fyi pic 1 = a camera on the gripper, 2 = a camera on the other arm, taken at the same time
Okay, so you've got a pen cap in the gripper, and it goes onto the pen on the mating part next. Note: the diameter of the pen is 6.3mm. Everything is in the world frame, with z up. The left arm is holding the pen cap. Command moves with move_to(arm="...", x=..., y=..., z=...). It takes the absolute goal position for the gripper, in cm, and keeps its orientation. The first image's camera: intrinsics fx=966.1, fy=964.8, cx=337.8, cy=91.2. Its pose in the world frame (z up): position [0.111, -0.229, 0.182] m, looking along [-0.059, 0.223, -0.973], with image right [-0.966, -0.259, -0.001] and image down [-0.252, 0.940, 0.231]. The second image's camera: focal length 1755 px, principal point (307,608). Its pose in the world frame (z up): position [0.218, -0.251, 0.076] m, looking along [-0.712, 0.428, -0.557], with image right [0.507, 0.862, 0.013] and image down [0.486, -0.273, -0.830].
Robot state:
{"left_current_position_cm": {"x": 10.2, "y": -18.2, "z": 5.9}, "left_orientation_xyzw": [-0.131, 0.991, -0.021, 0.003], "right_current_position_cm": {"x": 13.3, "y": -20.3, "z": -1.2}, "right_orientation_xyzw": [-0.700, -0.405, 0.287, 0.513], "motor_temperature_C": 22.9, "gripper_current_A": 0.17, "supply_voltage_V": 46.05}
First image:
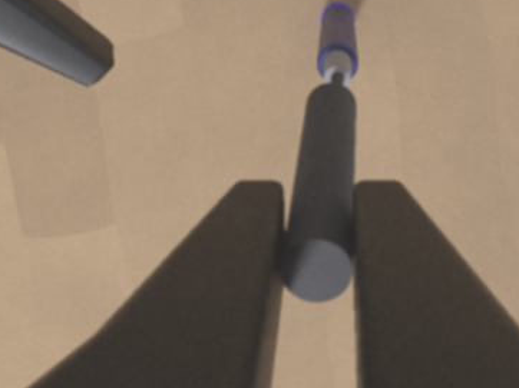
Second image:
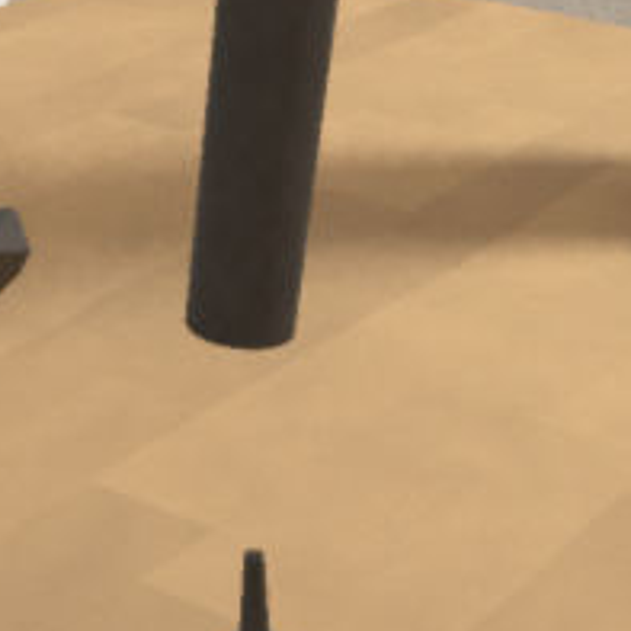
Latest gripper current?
0.17 A
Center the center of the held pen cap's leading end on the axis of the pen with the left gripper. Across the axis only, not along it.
move_to(arm="left", x=10.0, y=-18.0, z=5.9)
